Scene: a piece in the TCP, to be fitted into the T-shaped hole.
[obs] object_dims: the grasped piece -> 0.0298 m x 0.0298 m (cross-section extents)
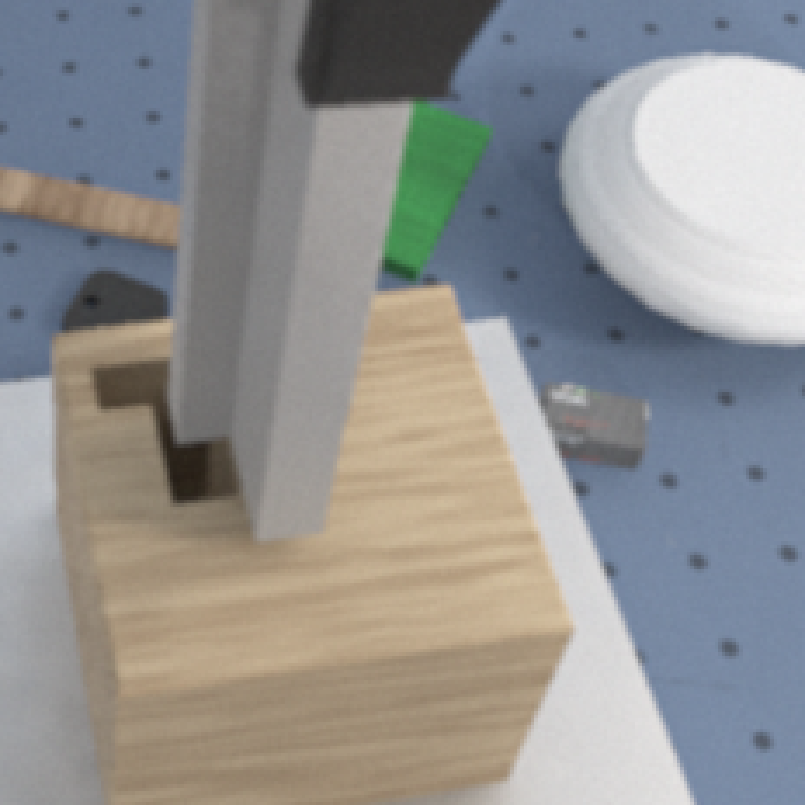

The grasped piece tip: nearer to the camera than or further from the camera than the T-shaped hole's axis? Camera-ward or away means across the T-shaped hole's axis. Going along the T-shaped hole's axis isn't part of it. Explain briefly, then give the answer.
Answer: Lower end at (270, 460), T-shaped hole at (188, 426)
Gap along the axis ≈ 4.2 mm
Pushed straight in, it lands at (268, 473)
Its miss has a component of 36.5 px nearer to the camera
Scale that way ≈ 4.92 px/mm
Offset = 36.5 / 4.92 = 7.4 mm
Answer: Nearer
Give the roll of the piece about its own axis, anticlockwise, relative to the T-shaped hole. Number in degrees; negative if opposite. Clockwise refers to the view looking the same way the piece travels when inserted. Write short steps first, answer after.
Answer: Across its lower end, its midline runs from (183, 471) to (355, 449)
Matched to the T-shaped hole, that would run from (183, 472) to (355, 448)
So it's rolled about 1° clockwise
Answer: -1
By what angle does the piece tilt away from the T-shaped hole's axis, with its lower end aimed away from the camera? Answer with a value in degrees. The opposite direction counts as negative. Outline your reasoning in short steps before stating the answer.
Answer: If it were straight, the piece would be seen about 33° from end-on
It's seen about 33° from end-on
Its rear end leans 33 - 33 = 0°
Answer: 0
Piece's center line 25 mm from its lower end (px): (282, 375)
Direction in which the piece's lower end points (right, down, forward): [-0.01, 0.66, 0.75]
